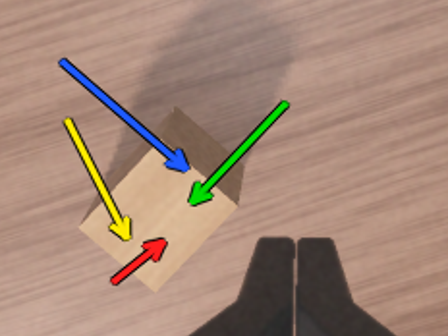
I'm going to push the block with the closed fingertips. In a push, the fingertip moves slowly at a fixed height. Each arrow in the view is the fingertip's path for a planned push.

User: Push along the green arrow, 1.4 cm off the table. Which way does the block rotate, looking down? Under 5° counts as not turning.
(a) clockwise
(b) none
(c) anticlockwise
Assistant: a
